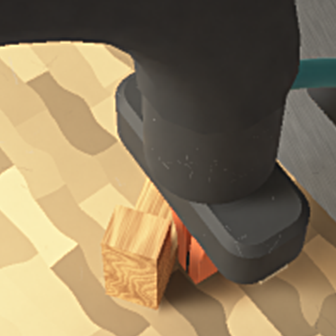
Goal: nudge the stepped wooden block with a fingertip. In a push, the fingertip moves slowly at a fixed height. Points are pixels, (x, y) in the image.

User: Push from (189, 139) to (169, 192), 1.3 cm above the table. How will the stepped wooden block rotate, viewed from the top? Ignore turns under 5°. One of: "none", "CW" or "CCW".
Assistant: none
